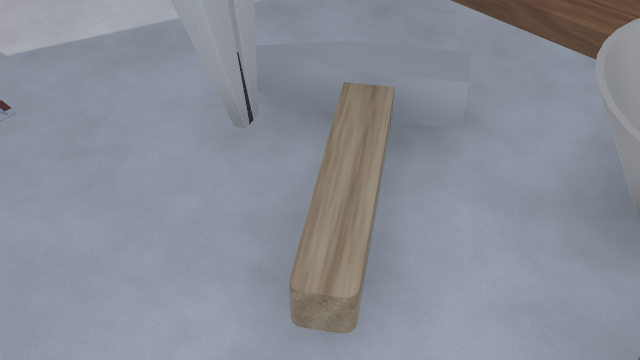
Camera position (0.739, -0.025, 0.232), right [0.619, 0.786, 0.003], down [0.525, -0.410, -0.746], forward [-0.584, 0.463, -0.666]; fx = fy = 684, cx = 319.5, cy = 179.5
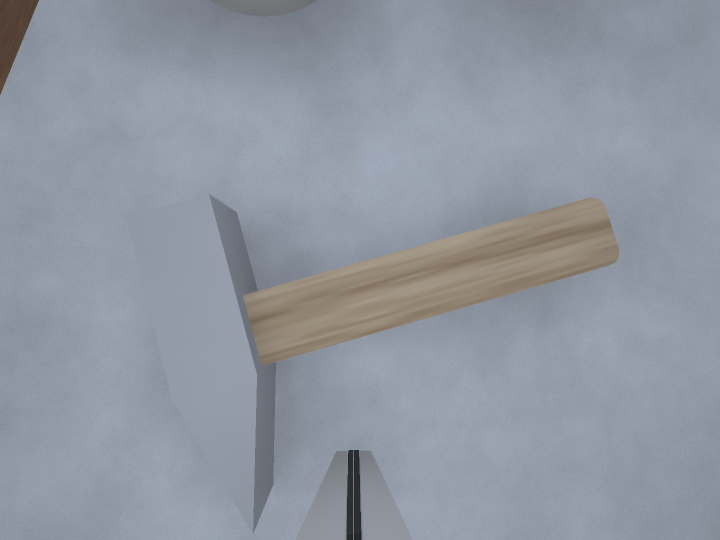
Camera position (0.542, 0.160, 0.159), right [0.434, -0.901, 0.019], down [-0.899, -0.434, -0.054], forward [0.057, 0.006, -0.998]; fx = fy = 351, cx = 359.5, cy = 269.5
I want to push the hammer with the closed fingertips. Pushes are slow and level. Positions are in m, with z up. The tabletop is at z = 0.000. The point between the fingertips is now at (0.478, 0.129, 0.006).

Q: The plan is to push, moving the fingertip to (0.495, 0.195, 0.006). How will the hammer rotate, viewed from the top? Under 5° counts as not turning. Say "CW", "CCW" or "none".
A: CW

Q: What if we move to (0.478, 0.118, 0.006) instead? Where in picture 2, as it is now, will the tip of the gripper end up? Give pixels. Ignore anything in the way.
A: (378, 468)

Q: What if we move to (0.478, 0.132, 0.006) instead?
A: (349, 454)
